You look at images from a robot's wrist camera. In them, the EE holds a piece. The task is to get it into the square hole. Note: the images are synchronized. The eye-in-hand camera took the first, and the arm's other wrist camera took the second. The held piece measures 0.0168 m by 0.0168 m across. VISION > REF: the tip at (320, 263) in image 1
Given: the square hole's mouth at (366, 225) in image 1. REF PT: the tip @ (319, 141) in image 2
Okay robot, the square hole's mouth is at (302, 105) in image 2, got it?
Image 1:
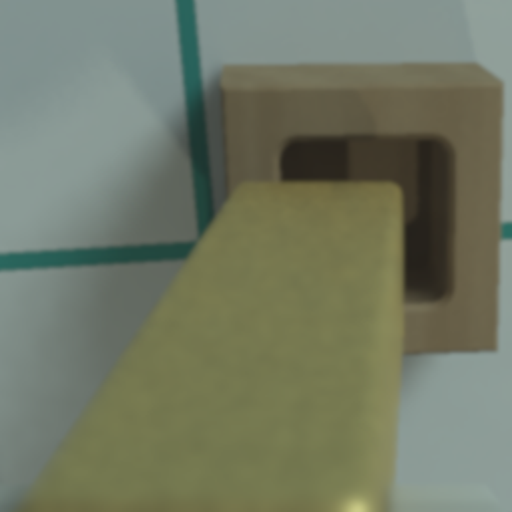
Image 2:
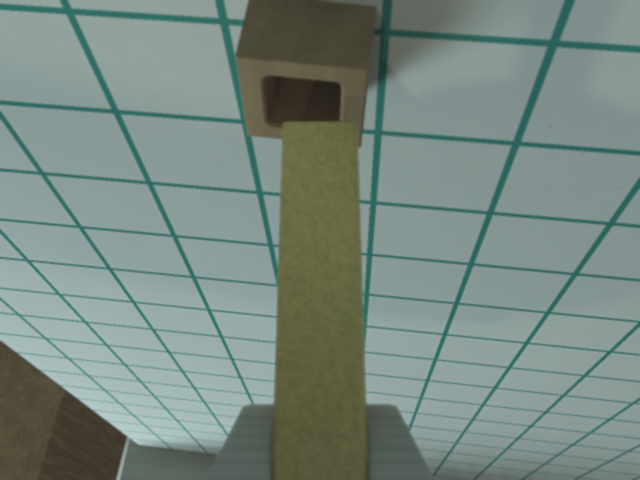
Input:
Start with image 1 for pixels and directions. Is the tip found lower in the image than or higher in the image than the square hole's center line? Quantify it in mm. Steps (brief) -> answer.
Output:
Tip at (320, 263), square hole at (366, 225)
Gap along the axis ≈ 10.8 mm
Pushed straight in, it lands at (315, 239)
Its miss has a component of 11.8 px toward the bottom of the picture
Scale that way ≈ 9.03 px/mm
Offset = 11.8 / 9.03 = 1.3 mm
=> 1.3 mm lower
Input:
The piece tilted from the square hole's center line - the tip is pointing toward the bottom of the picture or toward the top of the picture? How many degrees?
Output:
0°
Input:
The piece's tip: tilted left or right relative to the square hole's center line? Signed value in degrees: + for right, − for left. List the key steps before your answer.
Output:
Tip at (320, 263)
50 mm back along its center line: (267, 442)
If it were straight, that would be at (357, 445)
The difference has a component of 90.0 px left
At about 14.69 px/mm, that's 90.0 / 14.69 = 6.1 mm
Its rear end leans asin(6.1 / 50) = 7° that way, so its tip points right
=> 7
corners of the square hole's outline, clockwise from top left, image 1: (278, 142), (450, 139), (448, 304), (284, 309)
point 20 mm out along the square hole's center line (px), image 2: (291, 174)
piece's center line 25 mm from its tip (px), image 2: (319, 236)
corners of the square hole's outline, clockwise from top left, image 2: (262, 76), (341, 84), (339, 132), (267, 125)
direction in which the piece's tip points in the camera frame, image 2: [0.00, -0.89, 0.46]
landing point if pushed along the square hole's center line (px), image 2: (325, 104)
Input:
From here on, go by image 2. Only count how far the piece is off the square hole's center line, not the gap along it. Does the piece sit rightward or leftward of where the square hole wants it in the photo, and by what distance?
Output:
Rightward, 5.4 mm
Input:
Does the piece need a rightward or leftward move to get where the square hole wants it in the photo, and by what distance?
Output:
Leftward, 5.4 mm
